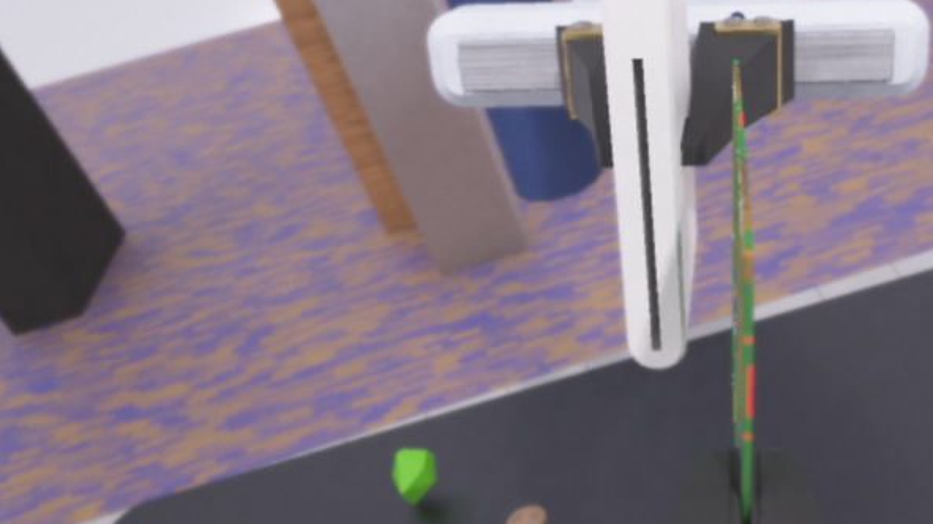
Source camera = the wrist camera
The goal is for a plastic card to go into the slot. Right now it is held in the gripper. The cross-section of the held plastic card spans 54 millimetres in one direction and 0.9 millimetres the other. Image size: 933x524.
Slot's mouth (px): (647,215)
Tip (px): (735,213)
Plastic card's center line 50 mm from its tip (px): (740,340)
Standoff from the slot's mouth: 0.6 mm
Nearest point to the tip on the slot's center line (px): (647,216)
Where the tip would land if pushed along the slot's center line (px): (735,212)
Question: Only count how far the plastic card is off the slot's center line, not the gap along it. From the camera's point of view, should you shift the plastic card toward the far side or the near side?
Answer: The far side
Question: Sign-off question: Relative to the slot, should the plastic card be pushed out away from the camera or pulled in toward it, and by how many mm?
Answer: Out away from the camera, 2.5 mm
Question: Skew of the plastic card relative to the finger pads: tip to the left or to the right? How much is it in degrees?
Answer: Left, 1°
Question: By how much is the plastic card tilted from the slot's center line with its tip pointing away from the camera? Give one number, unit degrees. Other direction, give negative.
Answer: -1
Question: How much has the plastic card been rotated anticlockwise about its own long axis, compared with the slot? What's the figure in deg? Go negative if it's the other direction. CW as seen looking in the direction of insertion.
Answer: -1
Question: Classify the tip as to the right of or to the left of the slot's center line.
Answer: Right
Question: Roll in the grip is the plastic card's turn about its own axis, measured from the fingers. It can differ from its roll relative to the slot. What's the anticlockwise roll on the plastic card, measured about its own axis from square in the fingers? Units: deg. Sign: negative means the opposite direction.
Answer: -1
